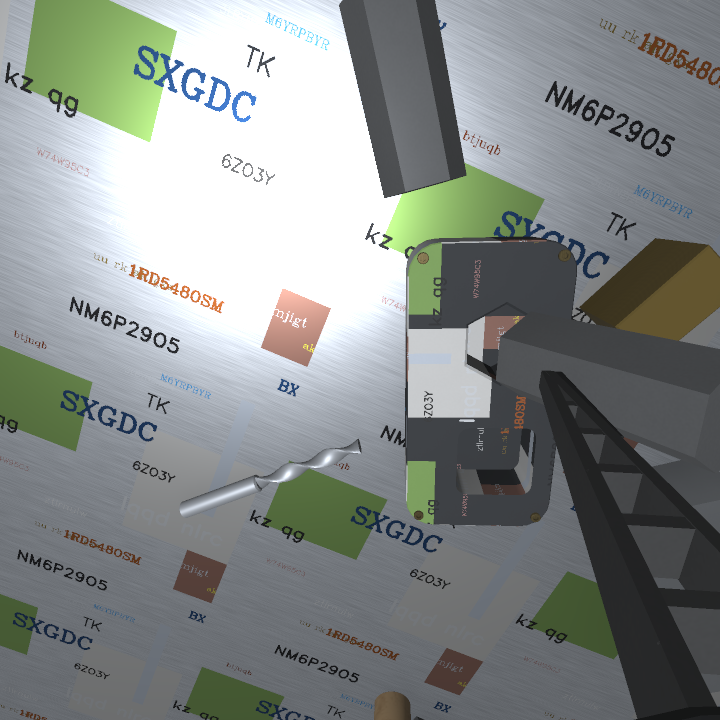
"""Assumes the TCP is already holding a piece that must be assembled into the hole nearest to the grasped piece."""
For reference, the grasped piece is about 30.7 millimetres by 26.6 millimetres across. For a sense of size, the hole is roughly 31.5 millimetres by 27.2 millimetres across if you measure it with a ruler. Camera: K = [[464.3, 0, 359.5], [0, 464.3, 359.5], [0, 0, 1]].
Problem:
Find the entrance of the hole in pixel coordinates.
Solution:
[503, 345]
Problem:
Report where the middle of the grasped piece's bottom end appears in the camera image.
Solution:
[525, 354]
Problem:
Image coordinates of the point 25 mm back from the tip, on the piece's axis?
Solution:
[589, 373]
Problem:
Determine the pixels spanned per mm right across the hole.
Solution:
2.6
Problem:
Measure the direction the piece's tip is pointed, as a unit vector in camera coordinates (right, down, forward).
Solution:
[-0.49, -0.25, 0.84]
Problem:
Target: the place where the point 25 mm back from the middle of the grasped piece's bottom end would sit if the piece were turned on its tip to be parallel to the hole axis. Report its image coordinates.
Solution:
[548, 379]
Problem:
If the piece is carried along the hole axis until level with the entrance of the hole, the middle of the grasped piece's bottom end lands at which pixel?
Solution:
[514, 342]
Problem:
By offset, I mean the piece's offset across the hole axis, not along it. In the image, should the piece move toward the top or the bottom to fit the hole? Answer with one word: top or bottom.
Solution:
bottom
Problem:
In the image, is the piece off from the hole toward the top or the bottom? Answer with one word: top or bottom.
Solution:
top
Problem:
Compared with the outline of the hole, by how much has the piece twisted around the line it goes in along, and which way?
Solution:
Clockwise, 3°.
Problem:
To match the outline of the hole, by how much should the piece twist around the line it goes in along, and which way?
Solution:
Anticlockwise, 3°.
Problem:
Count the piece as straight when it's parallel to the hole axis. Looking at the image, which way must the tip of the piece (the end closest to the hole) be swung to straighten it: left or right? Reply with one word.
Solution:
right
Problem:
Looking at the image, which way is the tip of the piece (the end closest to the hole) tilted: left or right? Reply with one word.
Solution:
left
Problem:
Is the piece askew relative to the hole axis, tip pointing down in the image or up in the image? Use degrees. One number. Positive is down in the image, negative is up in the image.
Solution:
+2
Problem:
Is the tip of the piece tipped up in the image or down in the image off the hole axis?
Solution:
Down
